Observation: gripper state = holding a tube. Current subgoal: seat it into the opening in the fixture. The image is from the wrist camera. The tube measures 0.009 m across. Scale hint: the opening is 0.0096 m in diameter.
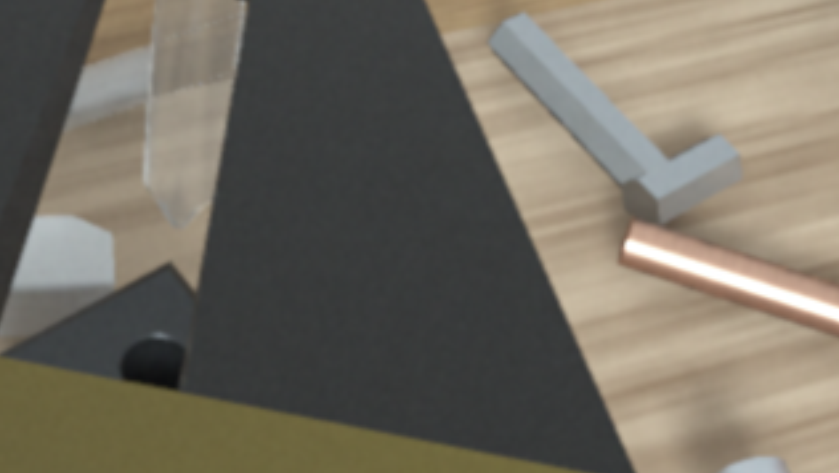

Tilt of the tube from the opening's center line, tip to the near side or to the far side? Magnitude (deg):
Near side, 2°
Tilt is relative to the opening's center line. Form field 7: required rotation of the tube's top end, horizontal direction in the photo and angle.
Right, 2°
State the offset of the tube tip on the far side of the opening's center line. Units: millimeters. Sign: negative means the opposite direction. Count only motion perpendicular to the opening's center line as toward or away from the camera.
-0.1
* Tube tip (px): [179, 220]
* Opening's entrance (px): [158, 368]
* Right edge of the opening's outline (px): [195, 373]
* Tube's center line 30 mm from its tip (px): [195, 40]
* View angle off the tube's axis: 38°
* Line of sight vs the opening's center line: 31°
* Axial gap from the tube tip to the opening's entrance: 32.6 mm
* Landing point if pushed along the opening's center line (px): [157, 368]
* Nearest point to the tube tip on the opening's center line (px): [179, 220]
